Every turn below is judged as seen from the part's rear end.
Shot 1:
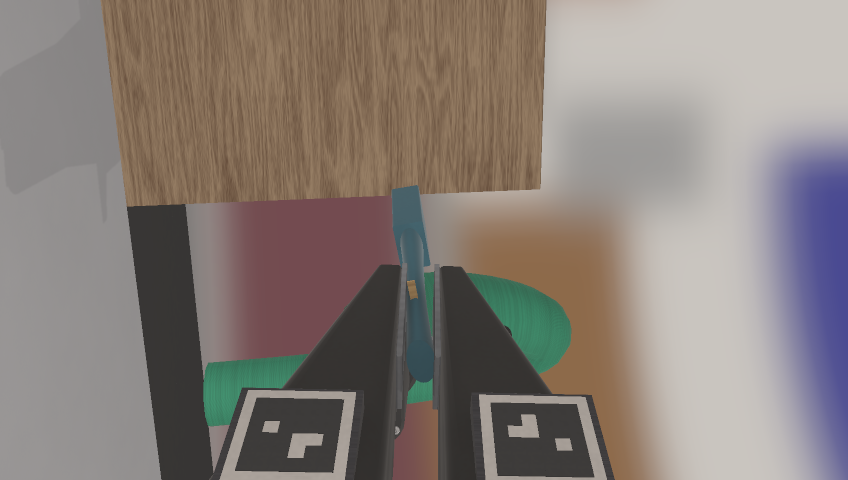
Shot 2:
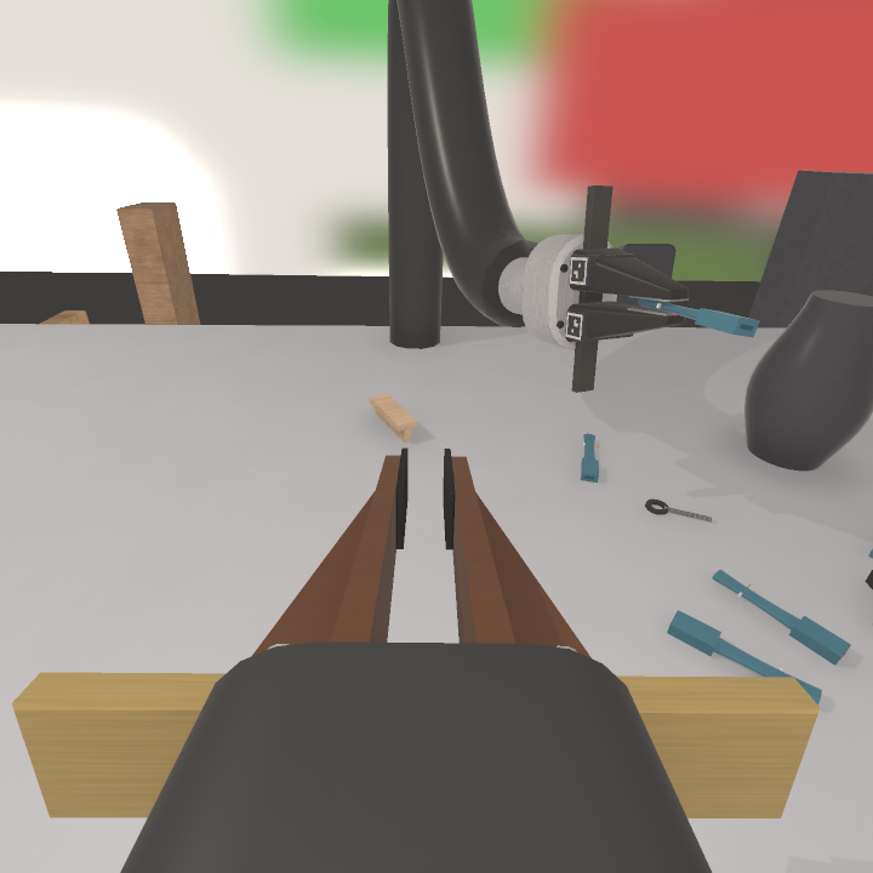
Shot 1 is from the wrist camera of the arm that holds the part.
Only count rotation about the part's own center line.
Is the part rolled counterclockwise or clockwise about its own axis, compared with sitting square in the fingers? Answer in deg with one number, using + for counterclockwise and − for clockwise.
11
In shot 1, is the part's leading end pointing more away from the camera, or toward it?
Away
